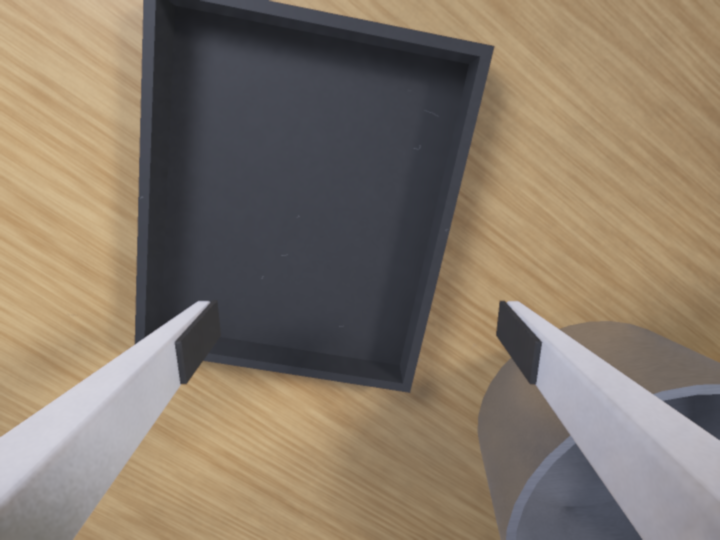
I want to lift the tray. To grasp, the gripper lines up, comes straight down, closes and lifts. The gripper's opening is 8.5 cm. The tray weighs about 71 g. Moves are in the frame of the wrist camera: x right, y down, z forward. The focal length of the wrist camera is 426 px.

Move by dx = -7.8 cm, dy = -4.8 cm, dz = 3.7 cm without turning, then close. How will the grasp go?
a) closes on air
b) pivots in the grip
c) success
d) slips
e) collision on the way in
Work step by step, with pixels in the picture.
Open fingertips: (50, 184) and (267, 185)
Their height above the table: 0.9 cm
Way in: clear.
The fingers overlap it by 1.0 cm from their tips.
Width at the pads: 0.5 cm
Once gripped, the pads press on it head-on.
Weight: about 71 g
Center of mass: (300, 208), 5.6 cm horizontally from the middle of where it's gripped
The pads can hold that.
Answer: c

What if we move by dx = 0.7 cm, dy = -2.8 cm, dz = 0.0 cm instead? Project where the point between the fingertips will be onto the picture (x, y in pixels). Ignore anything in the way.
(381, 225)
